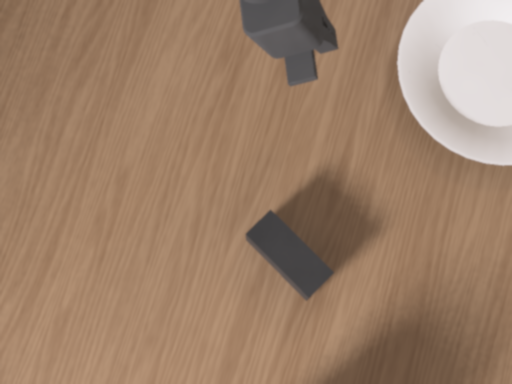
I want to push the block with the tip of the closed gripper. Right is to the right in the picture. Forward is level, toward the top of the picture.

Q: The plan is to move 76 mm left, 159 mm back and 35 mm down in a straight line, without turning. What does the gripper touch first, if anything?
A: Nothing
